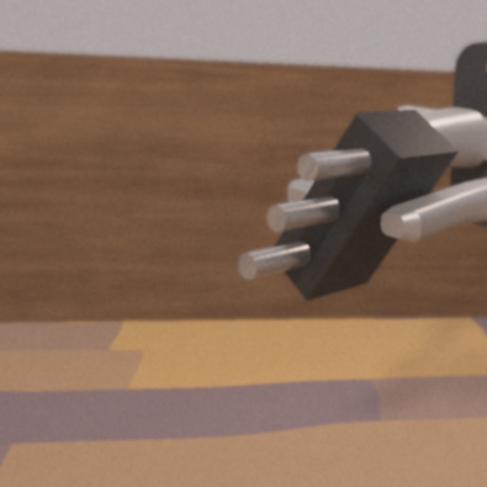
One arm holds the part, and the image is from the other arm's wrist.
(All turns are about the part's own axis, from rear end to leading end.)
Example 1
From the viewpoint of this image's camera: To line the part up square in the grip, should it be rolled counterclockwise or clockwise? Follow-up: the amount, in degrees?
counterclockwise, 32 deg
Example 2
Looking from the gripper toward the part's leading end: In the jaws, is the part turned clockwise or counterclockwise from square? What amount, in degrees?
counterclockwise, 32 deg
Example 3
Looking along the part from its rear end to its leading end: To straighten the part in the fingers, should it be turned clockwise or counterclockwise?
clockwise
